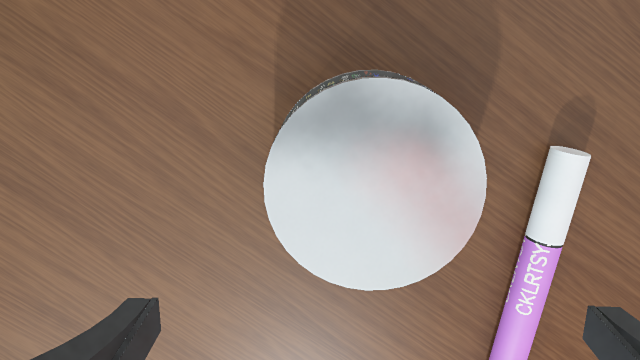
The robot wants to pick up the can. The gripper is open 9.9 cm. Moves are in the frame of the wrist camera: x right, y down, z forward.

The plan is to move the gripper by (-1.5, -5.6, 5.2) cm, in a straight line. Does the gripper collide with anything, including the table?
No

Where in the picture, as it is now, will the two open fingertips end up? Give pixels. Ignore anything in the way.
(160, 107) and (459, 111)
